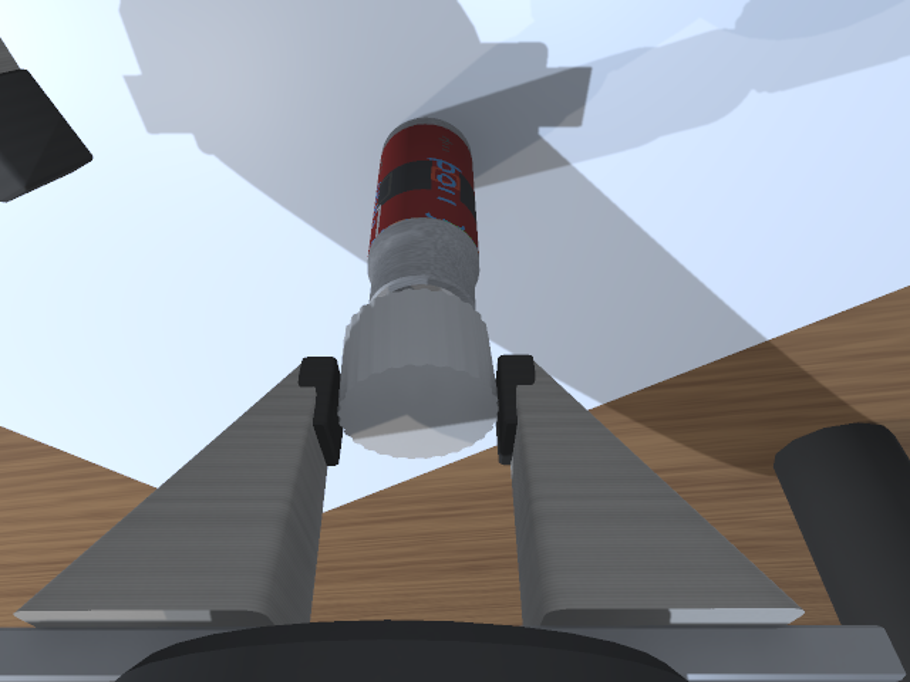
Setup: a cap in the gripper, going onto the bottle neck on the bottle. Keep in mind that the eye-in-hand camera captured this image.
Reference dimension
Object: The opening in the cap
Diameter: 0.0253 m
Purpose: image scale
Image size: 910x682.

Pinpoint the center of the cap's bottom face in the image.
(416, 342)

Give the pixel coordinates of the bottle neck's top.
(422, 316)

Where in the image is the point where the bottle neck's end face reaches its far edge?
(420, 350)

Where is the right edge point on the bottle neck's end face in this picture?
(473, 318)

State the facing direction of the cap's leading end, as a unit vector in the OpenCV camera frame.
[-0.05, -0.73, 0.68]

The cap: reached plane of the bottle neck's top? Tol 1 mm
no

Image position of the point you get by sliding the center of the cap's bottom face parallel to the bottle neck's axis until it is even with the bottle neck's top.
(418, 296)

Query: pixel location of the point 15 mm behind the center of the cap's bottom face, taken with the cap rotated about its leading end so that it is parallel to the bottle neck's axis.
(414, 402)

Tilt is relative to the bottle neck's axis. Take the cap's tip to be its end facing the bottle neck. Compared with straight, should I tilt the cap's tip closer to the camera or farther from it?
Closer to the camera.

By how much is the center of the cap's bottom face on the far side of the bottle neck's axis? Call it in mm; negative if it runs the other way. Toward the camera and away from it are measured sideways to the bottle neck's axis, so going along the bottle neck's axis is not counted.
-6

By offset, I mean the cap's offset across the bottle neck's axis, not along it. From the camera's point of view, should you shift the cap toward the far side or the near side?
The far side

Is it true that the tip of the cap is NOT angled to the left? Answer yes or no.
no

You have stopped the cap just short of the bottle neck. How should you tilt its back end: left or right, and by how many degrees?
Left, 3°
